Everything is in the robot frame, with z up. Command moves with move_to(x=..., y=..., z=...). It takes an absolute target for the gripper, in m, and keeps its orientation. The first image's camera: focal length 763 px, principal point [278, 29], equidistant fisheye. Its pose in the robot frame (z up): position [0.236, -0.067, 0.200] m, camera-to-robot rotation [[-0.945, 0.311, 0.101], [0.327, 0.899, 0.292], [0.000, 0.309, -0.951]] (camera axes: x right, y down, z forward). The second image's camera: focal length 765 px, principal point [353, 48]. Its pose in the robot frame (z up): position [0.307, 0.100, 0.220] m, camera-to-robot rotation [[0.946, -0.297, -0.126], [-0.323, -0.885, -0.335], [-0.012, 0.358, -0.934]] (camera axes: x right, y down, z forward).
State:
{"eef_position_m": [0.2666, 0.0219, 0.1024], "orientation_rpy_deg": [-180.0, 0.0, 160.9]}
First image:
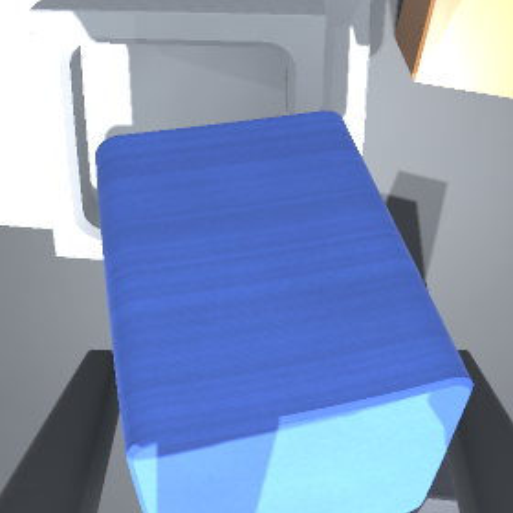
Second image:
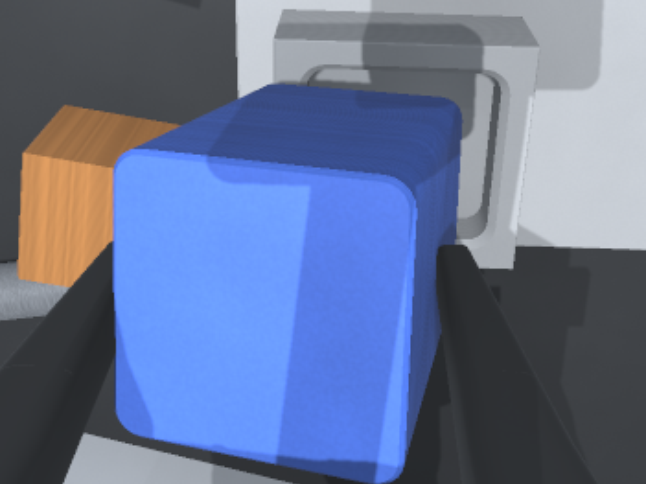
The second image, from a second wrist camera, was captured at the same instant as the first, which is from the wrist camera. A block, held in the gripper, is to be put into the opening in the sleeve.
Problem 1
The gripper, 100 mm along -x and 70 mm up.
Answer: move_to(x=0.1666, y=0.0219, z=0.1724)
